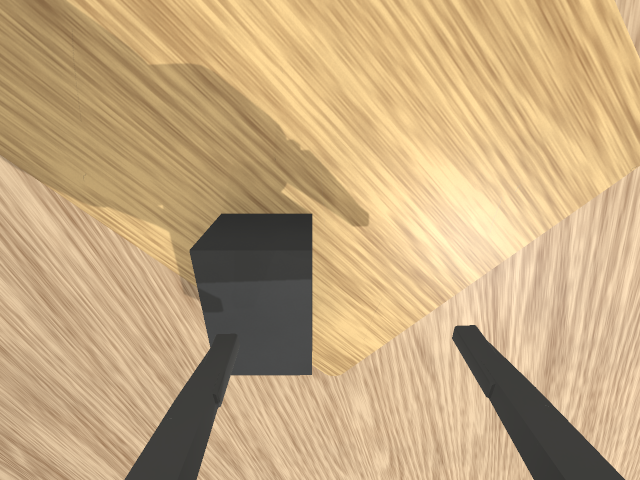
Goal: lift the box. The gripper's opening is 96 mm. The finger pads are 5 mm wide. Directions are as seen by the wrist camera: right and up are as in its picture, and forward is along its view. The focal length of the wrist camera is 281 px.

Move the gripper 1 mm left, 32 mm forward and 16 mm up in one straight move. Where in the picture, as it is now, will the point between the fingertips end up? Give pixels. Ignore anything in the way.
(339, 289)

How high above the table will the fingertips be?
26 mm

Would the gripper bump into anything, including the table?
Yes

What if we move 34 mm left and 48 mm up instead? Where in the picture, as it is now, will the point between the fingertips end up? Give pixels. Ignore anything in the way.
(269, 229)

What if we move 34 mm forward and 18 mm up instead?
(340, 284)

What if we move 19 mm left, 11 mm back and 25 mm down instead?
(301, 407)

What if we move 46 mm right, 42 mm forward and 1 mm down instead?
(416, 313)

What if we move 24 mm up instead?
(345, 282)

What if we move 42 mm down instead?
(345, 430)

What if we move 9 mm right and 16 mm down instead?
(365, 372)
